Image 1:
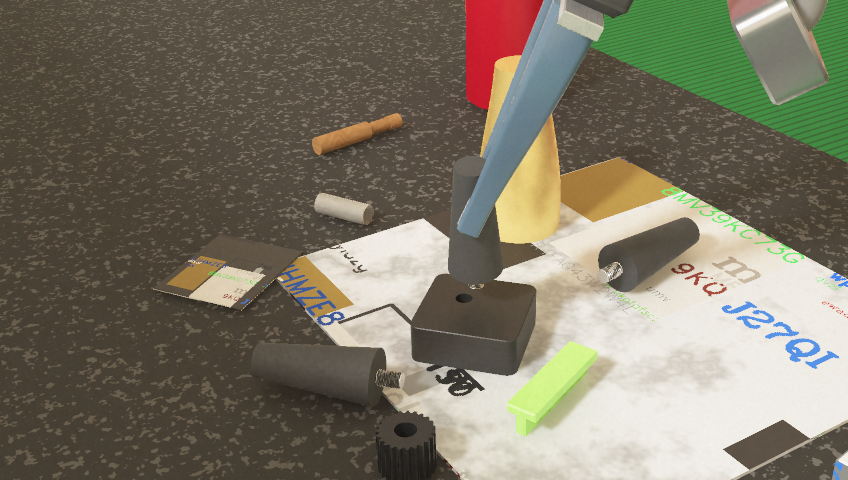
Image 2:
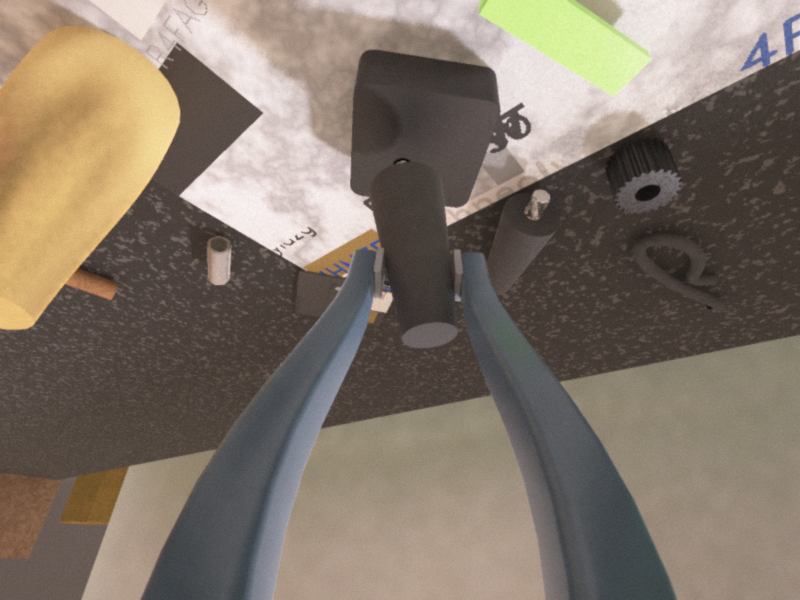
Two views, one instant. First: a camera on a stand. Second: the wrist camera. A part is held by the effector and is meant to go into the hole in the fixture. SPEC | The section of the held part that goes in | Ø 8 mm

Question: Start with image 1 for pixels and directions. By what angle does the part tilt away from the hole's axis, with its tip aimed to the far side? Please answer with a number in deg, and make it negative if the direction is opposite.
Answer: 9
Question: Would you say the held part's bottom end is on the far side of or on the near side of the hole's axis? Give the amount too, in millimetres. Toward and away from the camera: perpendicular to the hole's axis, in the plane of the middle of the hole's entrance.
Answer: Near side, 0.9 mm
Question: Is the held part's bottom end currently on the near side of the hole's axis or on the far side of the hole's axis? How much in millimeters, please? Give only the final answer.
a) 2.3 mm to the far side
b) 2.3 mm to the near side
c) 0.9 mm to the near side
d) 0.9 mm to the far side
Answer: c
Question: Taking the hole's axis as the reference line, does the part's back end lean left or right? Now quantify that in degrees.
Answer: Left, 1°
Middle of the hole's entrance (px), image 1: [463, 298]
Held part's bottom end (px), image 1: [476, 284]
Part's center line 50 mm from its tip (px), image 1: [473, 203]
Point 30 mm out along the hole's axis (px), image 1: [463, 246]
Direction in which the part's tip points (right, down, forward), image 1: [0.06, 0.78, 0.62]
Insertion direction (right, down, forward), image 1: [0.03, 0.87, 0.49]
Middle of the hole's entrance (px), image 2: [402, 166]
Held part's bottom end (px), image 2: [402, 168]
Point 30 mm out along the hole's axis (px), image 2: [399, 222]
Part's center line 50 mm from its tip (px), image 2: [420, 276]
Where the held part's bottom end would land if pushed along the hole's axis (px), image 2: [403, 153]
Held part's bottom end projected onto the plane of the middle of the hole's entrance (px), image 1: [476, 299]
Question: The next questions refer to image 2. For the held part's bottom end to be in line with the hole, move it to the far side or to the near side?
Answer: Far side
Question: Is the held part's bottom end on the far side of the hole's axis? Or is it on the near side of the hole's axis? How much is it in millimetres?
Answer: Near side, 6.3 mm
